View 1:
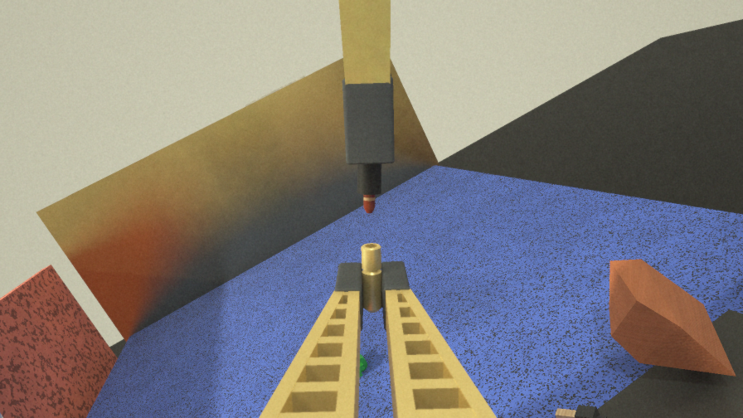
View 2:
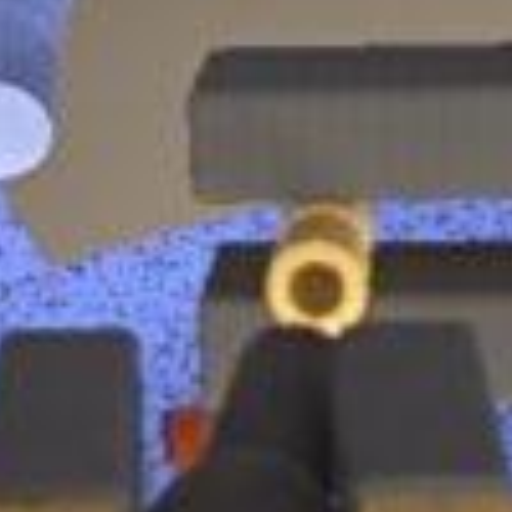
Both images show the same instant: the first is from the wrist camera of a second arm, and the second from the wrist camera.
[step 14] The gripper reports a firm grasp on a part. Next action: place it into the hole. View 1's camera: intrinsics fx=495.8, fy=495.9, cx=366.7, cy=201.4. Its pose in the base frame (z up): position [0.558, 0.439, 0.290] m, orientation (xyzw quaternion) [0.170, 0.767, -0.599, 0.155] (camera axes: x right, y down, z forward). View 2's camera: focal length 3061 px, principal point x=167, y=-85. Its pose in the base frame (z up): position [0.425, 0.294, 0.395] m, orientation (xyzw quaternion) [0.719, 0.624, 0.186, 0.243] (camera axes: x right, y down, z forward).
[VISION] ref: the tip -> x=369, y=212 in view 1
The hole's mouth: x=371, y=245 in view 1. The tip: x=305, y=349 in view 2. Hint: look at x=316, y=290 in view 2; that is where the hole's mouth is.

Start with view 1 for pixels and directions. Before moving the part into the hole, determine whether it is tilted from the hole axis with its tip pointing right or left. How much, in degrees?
1.9° left
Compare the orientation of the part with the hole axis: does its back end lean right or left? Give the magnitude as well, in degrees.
1.9° right
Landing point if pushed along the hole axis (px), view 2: x=314, y=294
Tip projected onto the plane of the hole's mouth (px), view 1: x=370, y=245
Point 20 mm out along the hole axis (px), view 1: x=369, y=188
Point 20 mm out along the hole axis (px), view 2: x=300, y=388
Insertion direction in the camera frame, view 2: [0.10, -0.19, 0.98]
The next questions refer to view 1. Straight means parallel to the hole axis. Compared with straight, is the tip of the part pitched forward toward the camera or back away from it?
The tip is pitched forward toward the camera.
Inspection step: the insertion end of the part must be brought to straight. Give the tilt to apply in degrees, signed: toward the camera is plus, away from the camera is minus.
-2.2°
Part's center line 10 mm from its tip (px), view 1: x=369, y=183
